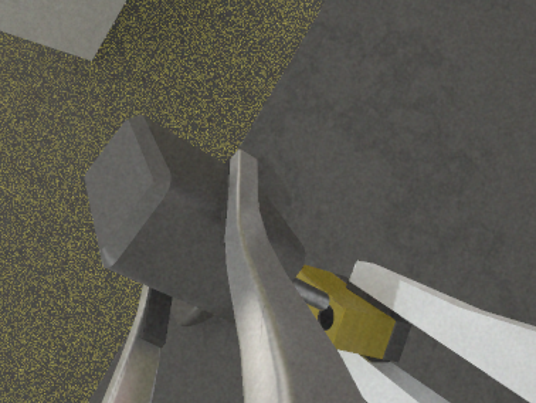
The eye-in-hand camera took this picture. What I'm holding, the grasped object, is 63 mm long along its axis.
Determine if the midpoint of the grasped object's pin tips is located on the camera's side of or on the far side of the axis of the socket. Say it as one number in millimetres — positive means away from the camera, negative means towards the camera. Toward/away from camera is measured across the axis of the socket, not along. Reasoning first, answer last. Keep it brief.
Leading end at [307, 277], socket at [305, 299]
Gap along the axis ≈ 6.2 mm
Pushed straight in, it lands at [324, 282]
Its miss has a component of 15.3 px towards the camera
Scale that way ≈ 2.47 px/mm
Offset = 15.3 / 2.47 = 6.2 mm
=> -6.2
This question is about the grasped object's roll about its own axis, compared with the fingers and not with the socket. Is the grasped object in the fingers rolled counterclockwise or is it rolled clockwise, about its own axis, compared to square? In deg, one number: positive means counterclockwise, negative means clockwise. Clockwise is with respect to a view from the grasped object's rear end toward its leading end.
17
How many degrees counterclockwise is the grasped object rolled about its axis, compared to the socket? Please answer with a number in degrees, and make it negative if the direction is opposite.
-13
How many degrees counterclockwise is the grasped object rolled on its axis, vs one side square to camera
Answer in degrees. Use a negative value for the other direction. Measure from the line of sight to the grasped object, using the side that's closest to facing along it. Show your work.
Across its leading end, its midline runs from [302, 283] to [312, 271]
Square to the camera, that would run from [304, 285] to [310, 269]
So it's rolled about 21° clockwise
=> -21
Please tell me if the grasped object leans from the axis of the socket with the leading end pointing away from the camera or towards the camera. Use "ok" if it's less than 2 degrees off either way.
away
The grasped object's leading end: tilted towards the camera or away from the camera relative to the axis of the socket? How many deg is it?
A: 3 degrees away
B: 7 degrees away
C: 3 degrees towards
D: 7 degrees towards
A
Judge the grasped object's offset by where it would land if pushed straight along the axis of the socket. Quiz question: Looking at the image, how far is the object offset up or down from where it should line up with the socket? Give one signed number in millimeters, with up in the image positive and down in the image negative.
+5.5 mm
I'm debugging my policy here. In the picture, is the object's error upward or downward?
Upward
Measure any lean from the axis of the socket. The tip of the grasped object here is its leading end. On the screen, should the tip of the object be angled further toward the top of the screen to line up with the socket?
Yes
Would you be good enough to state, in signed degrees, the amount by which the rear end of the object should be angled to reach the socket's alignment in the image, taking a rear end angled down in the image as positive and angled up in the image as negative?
+8°
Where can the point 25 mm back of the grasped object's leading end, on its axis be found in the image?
[240, 242]
